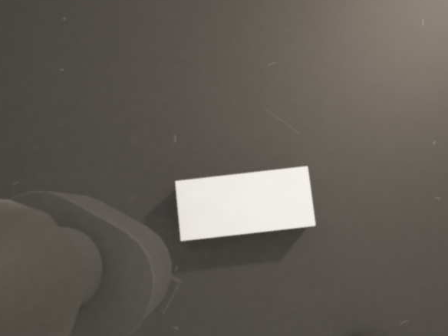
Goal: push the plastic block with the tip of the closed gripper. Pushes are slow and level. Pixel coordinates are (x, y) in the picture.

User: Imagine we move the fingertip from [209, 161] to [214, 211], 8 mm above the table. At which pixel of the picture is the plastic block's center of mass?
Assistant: [244, 203]

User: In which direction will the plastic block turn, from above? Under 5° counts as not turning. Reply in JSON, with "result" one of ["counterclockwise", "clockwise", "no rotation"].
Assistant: {"result": "counterclockwise"}
